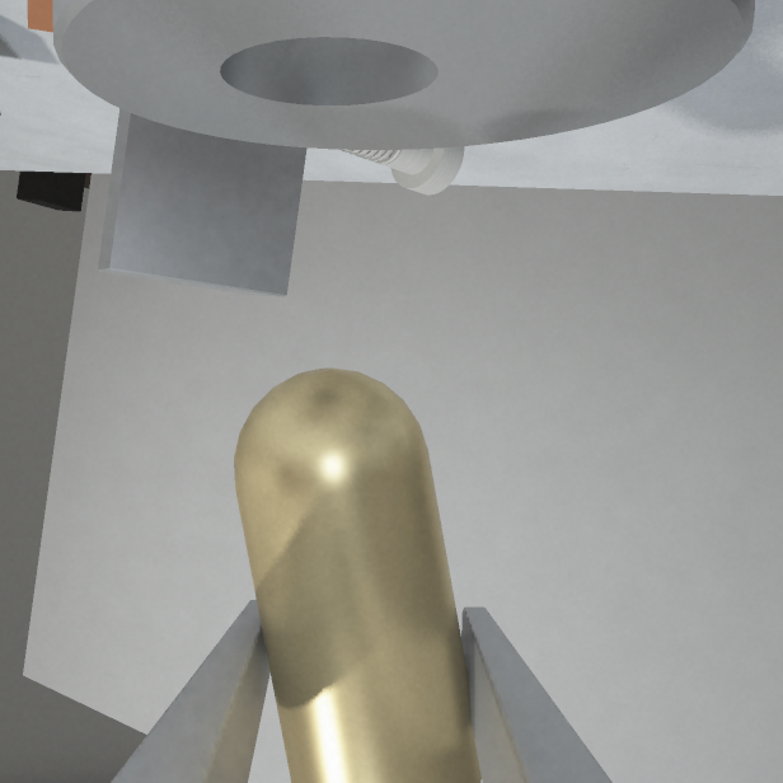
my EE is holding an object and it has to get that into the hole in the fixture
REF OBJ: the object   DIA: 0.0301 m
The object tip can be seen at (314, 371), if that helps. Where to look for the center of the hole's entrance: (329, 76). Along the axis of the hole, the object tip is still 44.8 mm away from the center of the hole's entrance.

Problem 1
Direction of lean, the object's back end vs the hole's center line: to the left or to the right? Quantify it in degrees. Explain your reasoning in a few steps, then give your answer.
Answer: Tip at (314, 371)
50 mm back along its center line: (371, 684)
If it were straight, that would be at (313, 686)
The difference has a component of 57.8 px to the right
At about 6.35 px/mm, that's 57.8 / 6.35 = 9.1 mm
Its back end leans asin(9.1 / 50) = 10° that way, so its tip points to the left
Final answer: right, 10 degrees

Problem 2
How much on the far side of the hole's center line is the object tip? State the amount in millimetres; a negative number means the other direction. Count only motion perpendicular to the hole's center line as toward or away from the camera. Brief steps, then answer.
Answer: Tip at (314, 371), hole at (329, 76)
Gap along the axis ≈ 44.8 mm
Pushed straight in, it lands at (315, 73)
Its miss has a component of 3.4 px nearer to the camera
Scale that way ≈ 2.08 px/mm
Offset = 3.4 / 2.08 = 1.6 mm
Final answer: -1.6
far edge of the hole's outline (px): (328, 105)
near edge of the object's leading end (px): (314, 374)
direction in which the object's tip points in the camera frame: [-0.18, -0.98, -0.05]
